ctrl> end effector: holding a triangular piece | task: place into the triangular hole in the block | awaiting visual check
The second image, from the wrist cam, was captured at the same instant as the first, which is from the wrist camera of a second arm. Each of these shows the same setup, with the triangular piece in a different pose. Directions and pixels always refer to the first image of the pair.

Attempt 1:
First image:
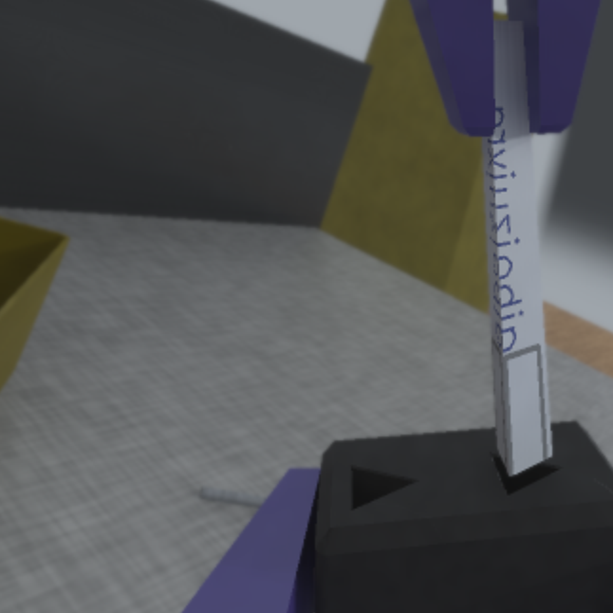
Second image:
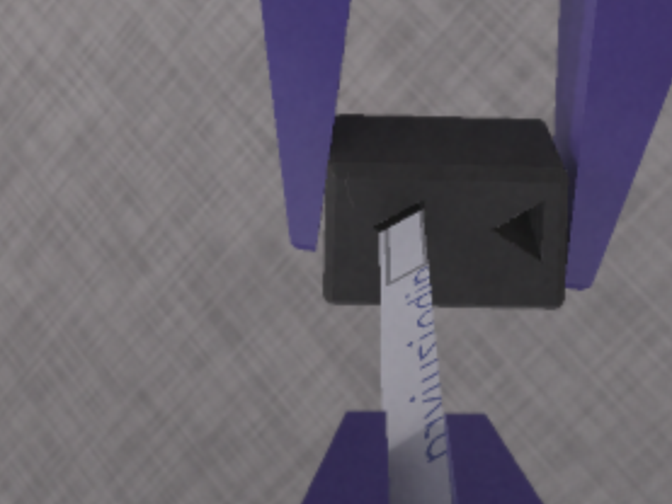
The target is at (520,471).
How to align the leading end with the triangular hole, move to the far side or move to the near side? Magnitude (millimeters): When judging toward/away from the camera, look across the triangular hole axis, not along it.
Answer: 0 mm
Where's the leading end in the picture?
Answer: (519,458)
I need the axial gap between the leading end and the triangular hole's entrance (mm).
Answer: 1

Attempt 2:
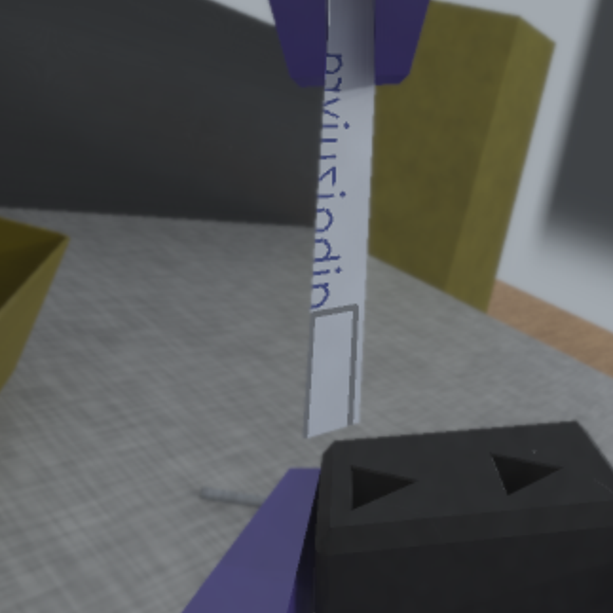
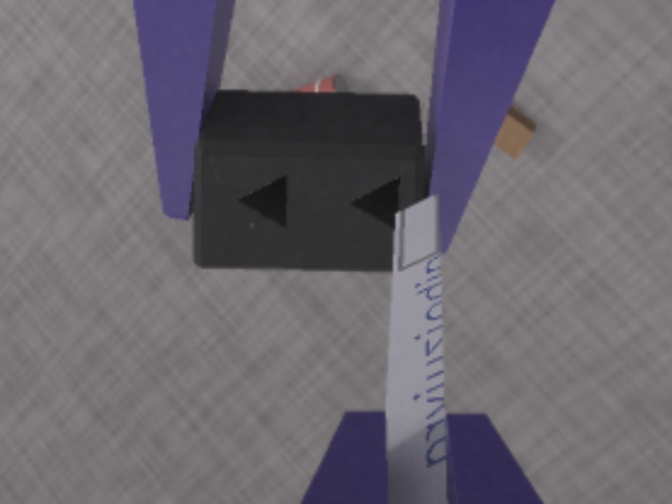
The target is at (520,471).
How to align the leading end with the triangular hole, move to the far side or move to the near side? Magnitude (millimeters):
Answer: 7 mm to the far side
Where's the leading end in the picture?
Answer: (322,423)
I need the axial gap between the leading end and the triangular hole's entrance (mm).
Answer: 9

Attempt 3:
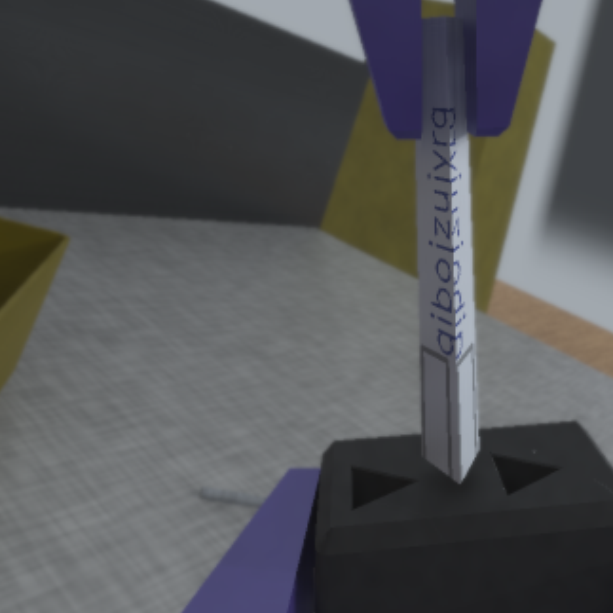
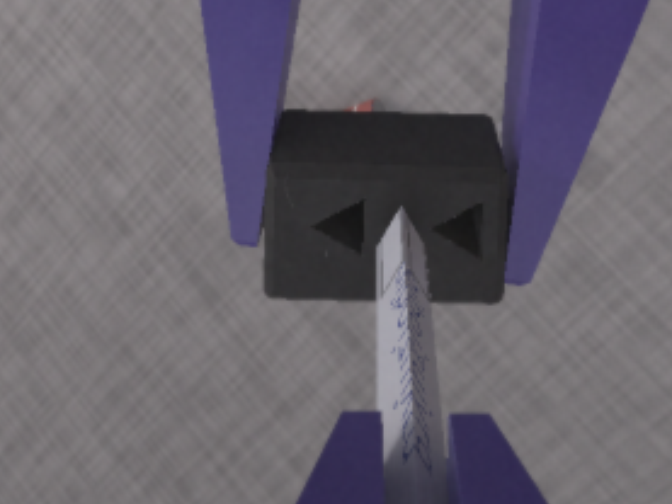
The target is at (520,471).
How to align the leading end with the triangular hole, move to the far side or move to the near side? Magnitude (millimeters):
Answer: 2 mm to the far side
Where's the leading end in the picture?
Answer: (453,462)
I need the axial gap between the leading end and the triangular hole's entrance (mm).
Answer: 2

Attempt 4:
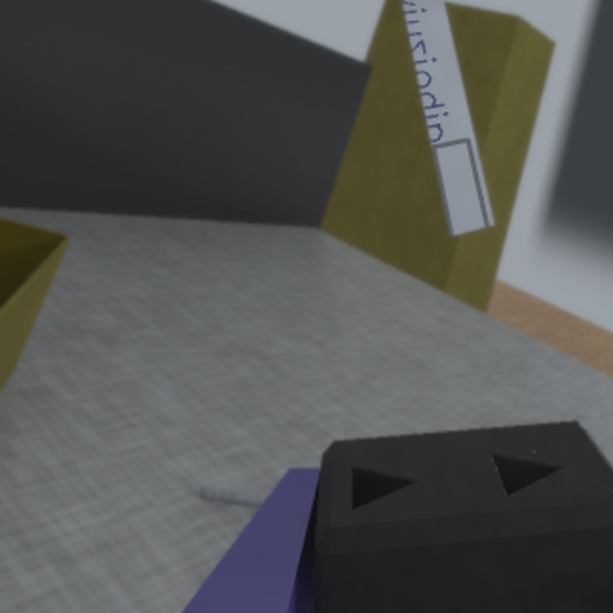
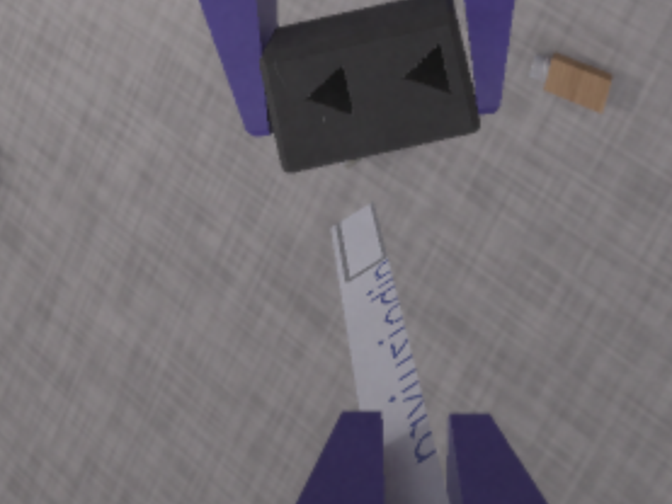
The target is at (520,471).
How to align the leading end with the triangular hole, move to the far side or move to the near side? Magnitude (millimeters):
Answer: 11 mm to the near side
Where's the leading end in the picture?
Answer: (466,230)
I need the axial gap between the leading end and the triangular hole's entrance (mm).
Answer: 28

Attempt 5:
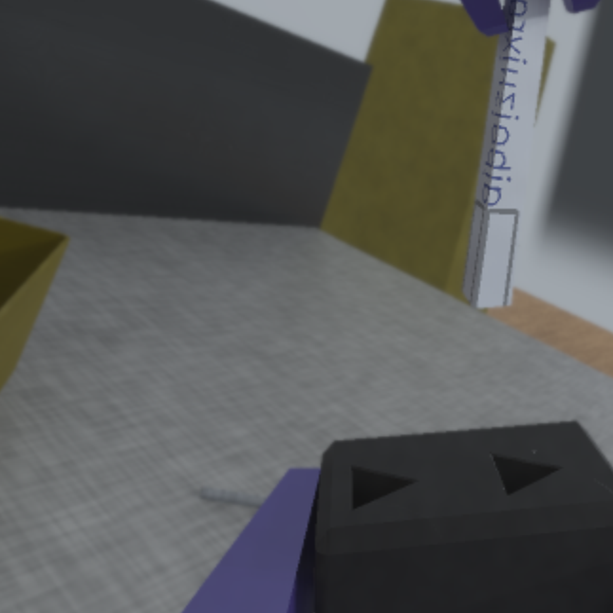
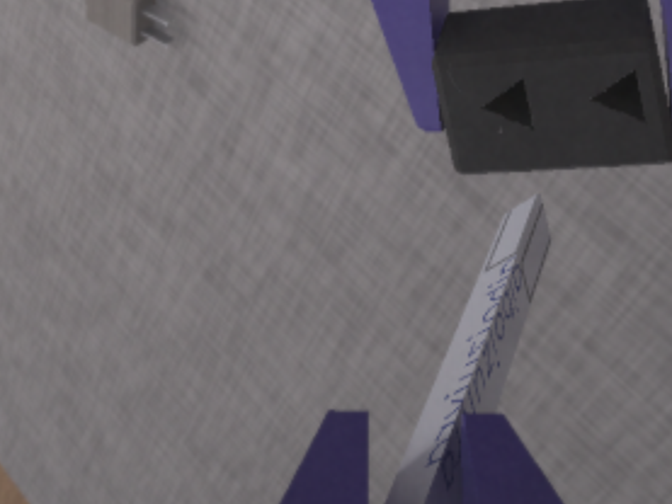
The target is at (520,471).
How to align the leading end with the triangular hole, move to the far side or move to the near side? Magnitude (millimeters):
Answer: 7 mm to the near side
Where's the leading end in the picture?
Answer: (481,301)
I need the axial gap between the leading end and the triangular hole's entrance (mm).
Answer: 19
